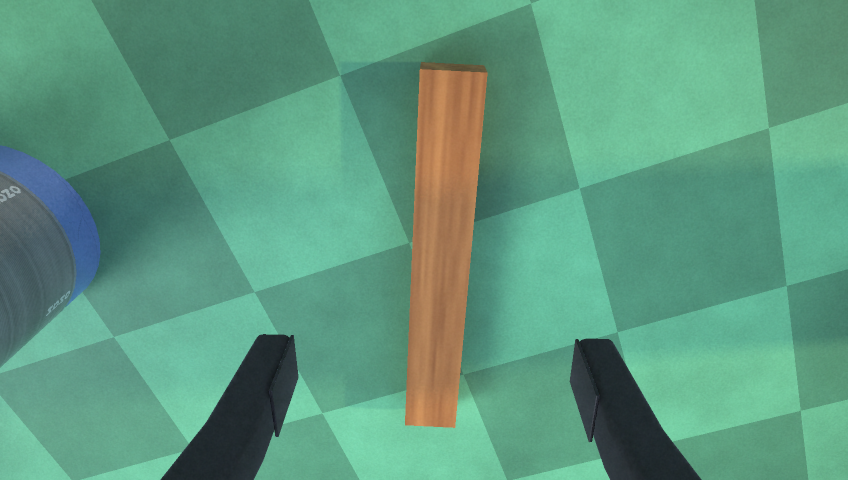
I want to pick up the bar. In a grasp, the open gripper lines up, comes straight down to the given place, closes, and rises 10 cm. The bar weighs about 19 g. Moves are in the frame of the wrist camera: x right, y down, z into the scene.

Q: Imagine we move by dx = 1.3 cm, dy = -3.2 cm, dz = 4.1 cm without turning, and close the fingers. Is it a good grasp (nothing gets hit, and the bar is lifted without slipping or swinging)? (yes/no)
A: no

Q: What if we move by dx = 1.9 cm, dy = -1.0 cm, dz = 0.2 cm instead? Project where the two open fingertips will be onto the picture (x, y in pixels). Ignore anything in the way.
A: (376, 313) and (648, 316)

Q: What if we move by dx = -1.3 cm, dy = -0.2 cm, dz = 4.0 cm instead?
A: (281, 324) and (495, 327)

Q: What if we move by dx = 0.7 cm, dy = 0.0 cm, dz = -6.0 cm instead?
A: (247, 447) and (741, 455)
